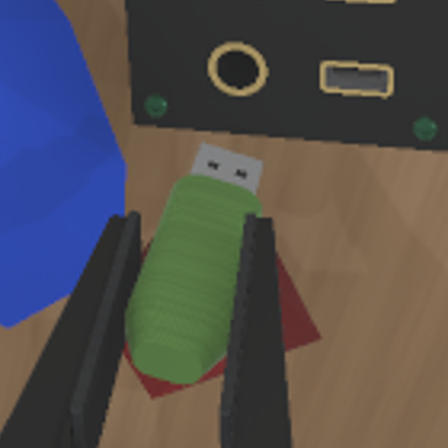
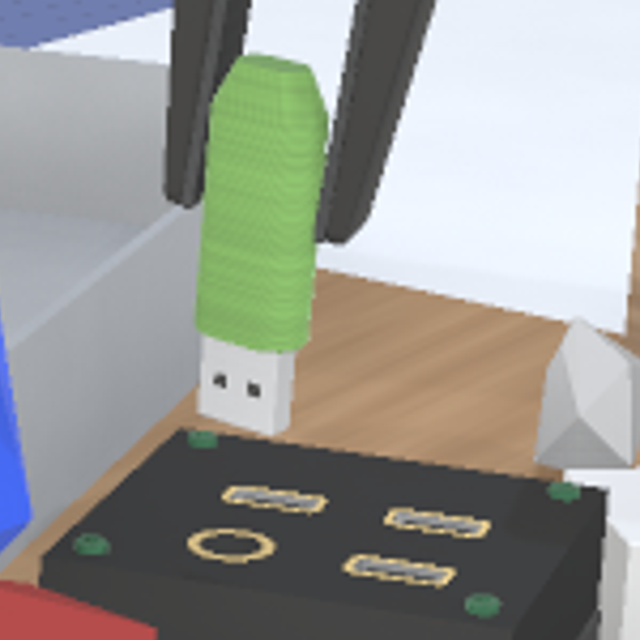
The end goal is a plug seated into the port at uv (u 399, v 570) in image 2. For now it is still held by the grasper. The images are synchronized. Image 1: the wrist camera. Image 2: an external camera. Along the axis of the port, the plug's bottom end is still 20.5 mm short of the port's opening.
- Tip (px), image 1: [229, 160]
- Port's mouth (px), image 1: [356, 78]
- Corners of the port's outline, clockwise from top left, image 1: [325, 65], [388, 70], [387, 92], [325, 87]
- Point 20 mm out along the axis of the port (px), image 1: [344, 134]
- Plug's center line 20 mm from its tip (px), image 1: [208, 231]
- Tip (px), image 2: [242, 421]
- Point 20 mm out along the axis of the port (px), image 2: [408, 430]
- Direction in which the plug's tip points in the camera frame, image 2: [-0.07, 0.89, 0.44]
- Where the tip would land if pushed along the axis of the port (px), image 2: [235, 565]
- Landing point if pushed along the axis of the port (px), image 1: [252, 102]

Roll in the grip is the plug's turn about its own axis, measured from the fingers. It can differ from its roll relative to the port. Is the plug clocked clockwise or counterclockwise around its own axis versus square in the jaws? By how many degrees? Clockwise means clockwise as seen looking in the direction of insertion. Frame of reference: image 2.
16° clockwise

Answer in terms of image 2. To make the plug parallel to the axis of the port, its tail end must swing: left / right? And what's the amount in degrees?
2° left

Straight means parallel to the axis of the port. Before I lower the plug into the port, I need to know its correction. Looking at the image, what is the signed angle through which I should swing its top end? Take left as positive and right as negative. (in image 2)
2°

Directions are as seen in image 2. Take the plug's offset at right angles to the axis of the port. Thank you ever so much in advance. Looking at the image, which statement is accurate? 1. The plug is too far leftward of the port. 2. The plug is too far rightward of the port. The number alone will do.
1

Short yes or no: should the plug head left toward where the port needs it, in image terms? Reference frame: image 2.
No

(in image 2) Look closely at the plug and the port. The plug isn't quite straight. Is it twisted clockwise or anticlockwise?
clockwise

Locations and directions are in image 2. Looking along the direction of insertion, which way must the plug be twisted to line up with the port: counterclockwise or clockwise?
counterclockwise

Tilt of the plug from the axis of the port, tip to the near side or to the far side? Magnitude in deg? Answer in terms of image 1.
0°
